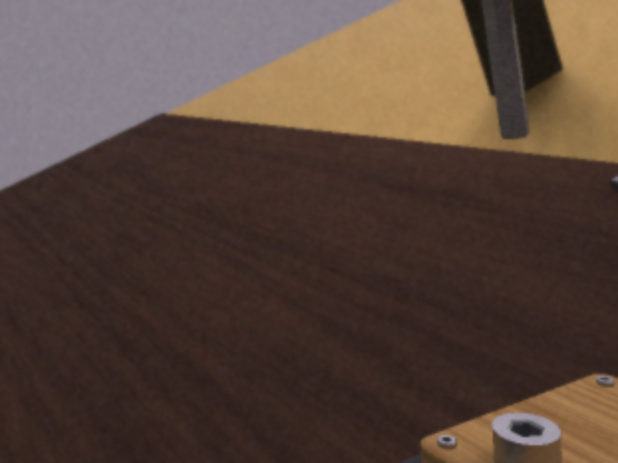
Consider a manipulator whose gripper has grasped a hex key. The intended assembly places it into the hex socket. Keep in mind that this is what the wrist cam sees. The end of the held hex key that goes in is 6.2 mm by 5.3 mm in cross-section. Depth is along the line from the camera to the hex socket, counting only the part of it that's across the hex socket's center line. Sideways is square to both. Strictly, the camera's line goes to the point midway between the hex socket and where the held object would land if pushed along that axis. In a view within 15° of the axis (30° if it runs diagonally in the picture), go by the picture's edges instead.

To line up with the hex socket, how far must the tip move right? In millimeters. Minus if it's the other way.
-1
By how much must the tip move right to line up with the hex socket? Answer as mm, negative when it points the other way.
-1
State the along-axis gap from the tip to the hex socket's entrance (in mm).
65
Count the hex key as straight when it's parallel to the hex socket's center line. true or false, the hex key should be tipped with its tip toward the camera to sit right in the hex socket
true
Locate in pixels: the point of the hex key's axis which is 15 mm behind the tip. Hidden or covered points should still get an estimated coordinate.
(506, 68)
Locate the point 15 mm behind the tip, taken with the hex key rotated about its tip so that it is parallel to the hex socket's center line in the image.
(511, 67)
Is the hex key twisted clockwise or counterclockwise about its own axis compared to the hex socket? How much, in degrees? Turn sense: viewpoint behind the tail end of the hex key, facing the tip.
Unclear from this view: probably between 5 degrees clockwise and 25 degrees counterclockwise. I'd look again from closer, or from another side.
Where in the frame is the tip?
(515, 136)
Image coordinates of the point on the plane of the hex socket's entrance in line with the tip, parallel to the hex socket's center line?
(531, 429)
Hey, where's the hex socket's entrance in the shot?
(525, 428)
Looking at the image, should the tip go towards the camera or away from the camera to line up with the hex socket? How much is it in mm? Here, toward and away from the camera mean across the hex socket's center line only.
0 mm
